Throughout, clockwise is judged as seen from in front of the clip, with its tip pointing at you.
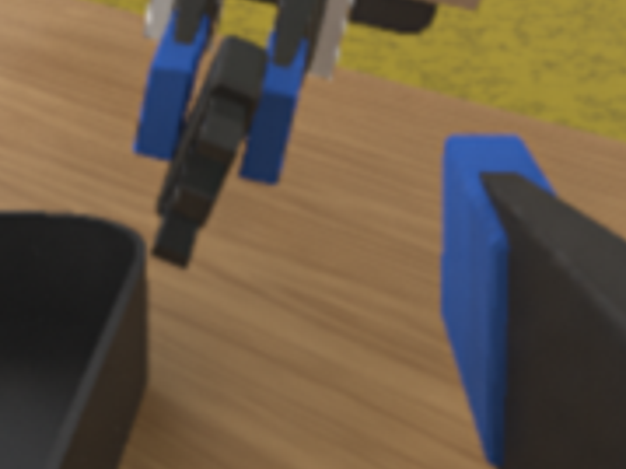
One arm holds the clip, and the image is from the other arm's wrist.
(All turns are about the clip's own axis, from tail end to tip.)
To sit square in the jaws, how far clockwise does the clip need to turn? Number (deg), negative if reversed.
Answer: -10
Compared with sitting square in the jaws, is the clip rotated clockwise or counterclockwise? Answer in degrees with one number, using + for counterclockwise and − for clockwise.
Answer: -10
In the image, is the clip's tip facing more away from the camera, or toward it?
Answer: Toward
